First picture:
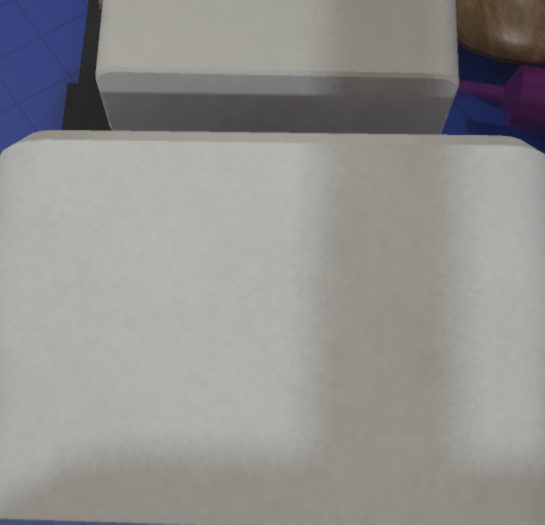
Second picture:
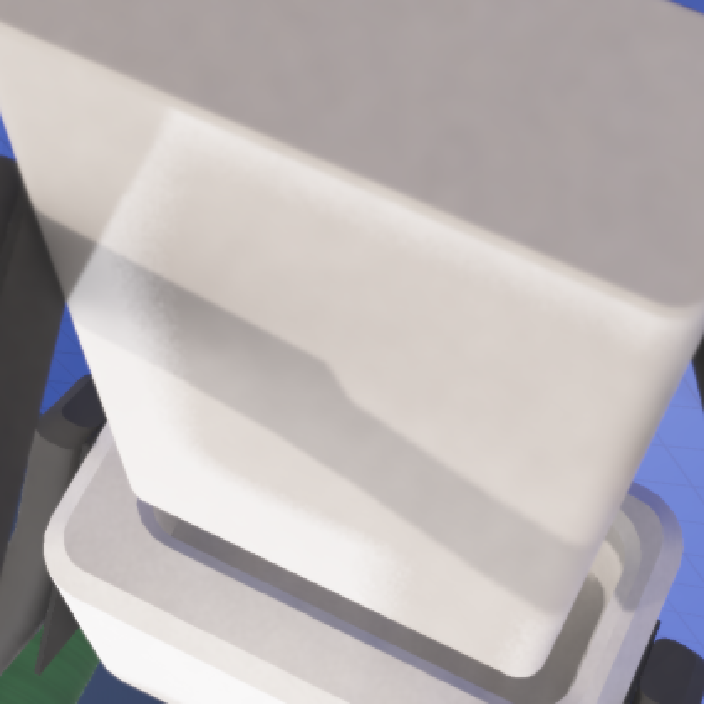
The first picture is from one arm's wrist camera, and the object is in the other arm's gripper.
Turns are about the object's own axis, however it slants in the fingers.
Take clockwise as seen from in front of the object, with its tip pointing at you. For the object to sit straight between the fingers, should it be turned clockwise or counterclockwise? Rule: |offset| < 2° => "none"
clockwise
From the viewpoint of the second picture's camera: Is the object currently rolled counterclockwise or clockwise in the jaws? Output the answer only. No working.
clockwise
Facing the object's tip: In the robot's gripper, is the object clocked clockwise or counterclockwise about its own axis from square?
counterclockwise
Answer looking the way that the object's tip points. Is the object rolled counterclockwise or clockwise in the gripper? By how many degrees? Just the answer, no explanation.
clockwise, 25°
